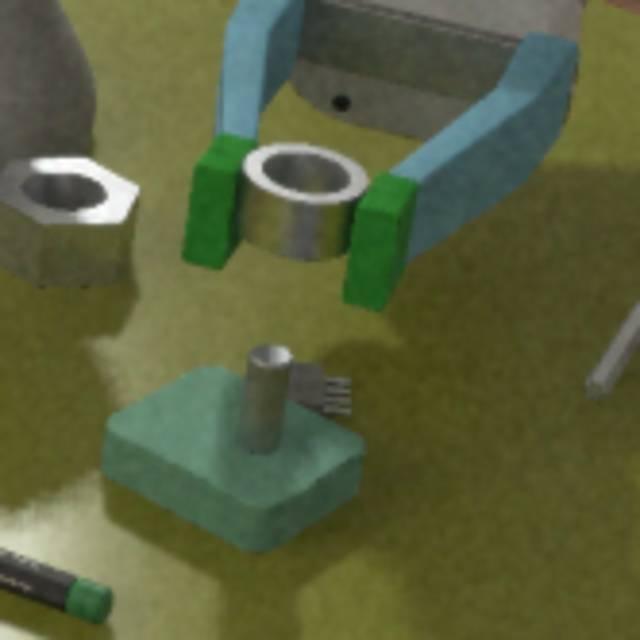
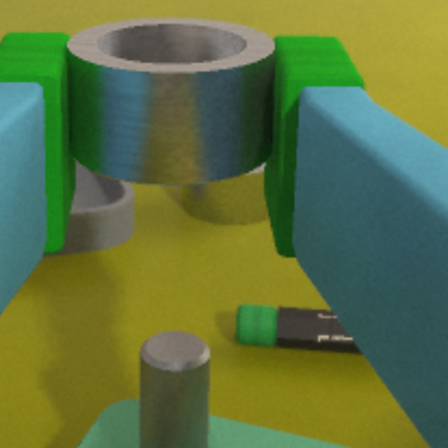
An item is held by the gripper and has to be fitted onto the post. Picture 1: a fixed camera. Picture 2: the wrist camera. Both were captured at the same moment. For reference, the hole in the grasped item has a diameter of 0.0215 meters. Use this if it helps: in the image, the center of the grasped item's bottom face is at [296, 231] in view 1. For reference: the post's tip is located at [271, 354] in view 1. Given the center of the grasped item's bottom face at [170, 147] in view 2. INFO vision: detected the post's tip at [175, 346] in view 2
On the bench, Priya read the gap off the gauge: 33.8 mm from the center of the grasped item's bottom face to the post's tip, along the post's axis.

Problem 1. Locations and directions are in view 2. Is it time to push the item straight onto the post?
Yes. It's lined up and straight, so guide it straight on.
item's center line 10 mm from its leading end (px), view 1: [302, 194]
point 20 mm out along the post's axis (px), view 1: [282, 283]
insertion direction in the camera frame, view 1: [-0.13, 0.84, 0.53]
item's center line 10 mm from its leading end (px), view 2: [171, 81]
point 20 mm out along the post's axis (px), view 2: [176, 229]
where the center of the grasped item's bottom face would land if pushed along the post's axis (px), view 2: [168, 350]
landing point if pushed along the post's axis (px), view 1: [277, 352]
